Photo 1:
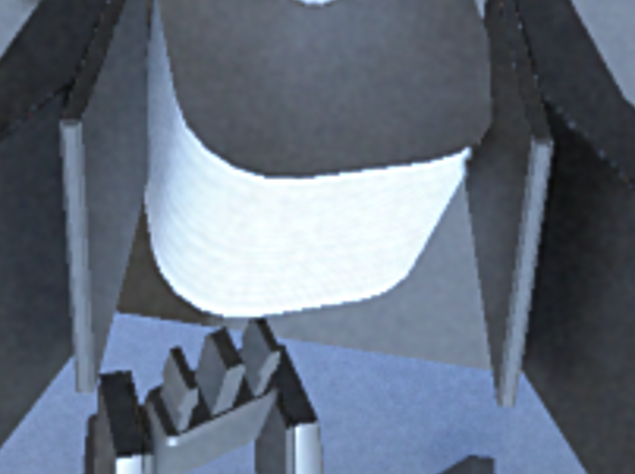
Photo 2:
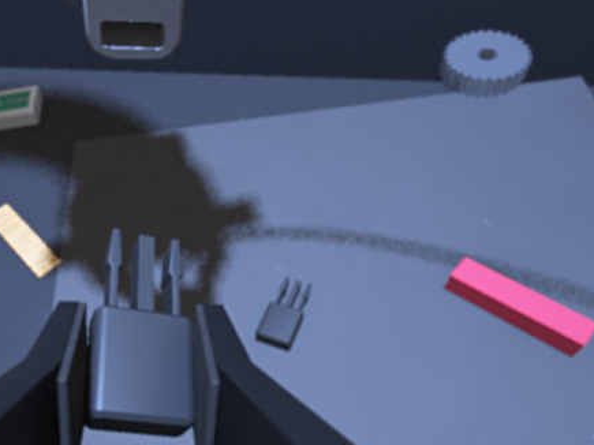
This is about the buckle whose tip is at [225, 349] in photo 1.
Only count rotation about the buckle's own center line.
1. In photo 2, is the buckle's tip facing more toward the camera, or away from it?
Away
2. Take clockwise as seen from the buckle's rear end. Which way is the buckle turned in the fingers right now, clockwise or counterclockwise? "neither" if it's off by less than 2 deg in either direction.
Clockwise
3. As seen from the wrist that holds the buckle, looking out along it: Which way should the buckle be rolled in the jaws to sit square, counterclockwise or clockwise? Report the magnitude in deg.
Counterclockwise, 15 deg
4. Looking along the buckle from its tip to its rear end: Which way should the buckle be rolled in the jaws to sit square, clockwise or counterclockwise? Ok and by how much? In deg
Clockwise, 15 deg
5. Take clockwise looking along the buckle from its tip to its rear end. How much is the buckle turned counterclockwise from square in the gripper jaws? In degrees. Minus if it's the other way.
15
